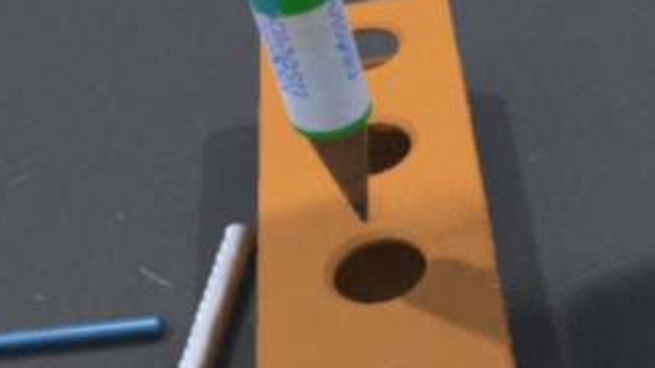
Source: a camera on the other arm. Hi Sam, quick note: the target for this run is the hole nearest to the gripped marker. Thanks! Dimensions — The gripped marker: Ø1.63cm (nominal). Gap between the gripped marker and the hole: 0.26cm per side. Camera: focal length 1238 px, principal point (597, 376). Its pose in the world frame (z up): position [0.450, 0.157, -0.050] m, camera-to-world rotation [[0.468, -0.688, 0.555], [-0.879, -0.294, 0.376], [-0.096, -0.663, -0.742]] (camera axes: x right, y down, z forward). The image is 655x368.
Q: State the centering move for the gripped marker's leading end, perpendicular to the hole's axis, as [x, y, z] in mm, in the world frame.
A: [-1.6, -1.3, 0.0]
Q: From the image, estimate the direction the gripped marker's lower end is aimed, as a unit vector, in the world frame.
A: [0.00, 0.00, -1.00]
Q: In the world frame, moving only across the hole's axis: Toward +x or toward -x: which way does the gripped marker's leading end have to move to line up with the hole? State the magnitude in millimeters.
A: -x, 1.6 mm
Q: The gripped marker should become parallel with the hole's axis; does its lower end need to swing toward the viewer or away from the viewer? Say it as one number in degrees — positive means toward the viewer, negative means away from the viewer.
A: 0
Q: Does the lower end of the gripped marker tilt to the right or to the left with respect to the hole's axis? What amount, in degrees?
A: 0 deg
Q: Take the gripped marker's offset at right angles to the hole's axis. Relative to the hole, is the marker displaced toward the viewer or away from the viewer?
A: Away from the viewer
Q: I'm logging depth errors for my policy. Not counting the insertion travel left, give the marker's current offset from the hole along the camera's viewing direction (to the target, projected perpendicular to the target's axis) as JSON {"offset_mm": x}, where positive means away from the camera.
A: {"offset_mm": 2.0}
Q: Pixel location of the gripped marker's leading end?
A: (365, 220)
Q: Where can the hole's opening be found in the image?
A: (378, 265)
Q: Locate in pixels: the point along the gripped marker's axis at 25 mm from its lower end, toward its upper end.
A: (335, 126)
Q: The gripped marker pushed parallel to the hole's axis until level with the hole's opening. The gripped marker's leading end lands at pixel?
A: (377, 259)
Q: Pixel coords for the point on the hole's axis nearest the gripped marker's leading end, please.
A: (365, 226)
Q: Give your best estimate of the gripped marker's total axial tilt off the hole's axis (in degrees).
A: 0 deg
